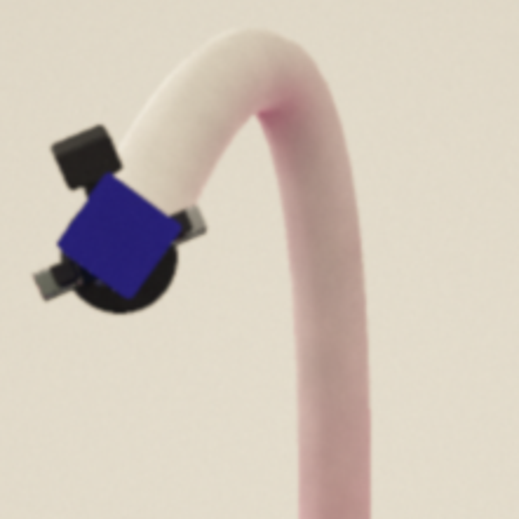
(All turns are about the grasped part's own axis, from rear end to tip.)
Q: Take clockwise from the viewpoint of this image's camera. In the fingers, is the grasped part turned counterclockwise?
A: yes
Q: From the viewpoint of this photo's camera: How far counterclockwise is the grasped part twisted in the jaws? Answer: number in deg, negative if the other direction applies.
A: 30
